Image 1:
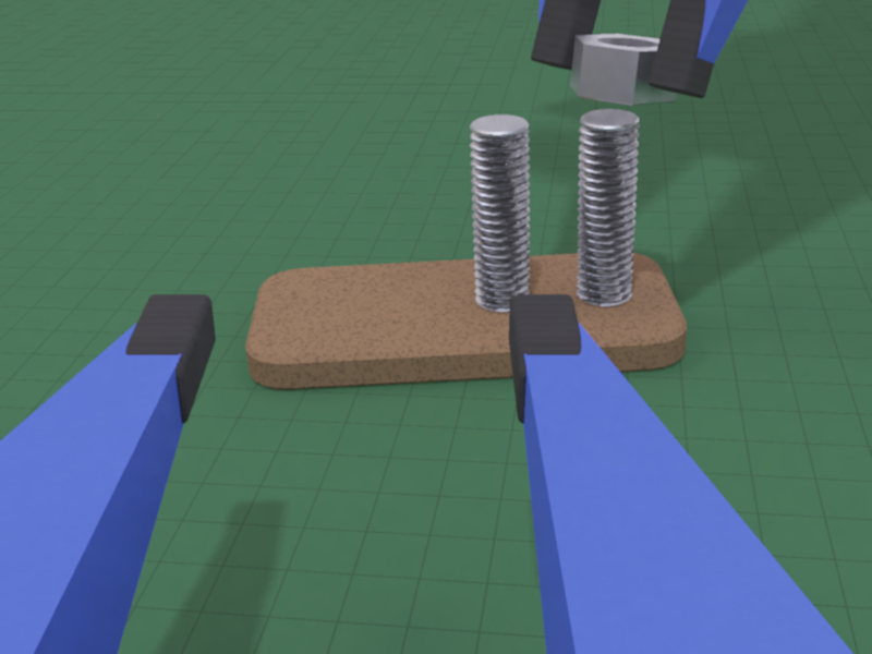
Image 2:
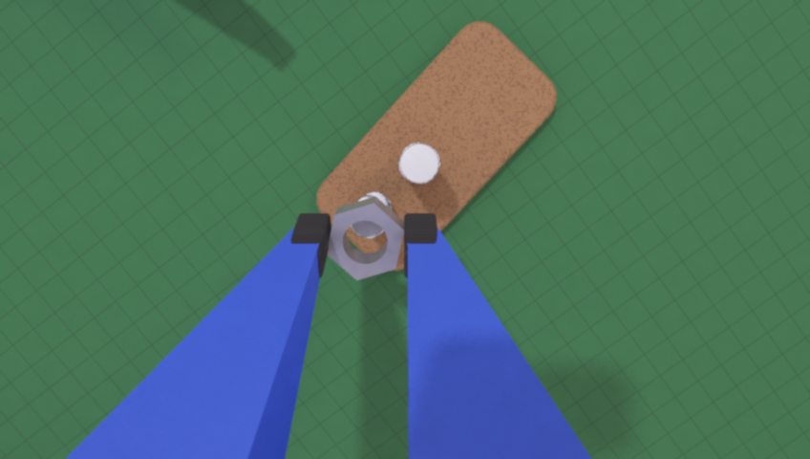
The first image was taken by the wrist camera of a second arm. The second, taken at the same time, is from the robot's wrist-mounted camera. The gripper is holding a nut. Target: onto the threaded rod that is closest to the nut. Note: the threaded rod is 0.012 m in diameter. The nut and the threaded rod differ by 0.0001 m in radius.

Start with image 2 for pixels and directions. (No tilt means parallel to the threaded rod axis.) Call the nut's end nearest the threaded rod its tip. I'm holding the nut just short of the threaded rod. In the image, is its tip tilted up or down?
Up
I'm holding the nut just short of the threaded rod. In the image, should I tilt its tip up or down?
Down
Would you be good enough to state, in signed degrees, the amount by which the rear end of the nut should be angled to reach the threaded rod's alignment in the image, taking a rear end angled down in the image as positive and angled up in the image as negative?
-8°
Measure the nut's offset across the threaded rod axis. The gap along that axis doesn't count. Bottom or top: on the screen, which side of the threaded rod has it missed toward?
bottom
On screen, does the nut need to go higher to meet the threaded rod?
Yes
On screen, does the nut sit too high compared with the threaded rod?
No
